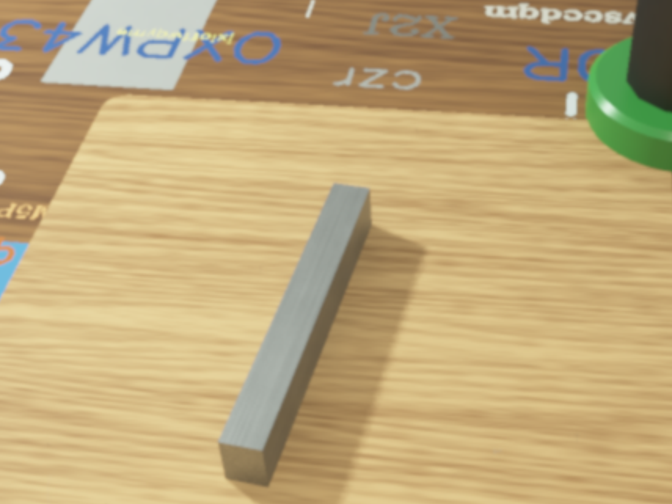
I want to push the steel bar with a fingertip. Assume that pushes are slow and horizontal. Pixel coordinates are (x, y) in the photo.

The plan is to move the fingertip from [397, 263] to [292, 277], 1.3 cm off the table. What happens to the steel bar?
It slides, and turns counterclockwise by about 20° (seen from above).

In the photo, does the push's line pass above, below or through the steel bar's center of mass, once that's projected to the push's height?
Above it

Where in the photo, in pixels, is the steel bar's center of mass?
[304, 320]

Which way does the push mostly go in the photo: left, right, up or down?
left
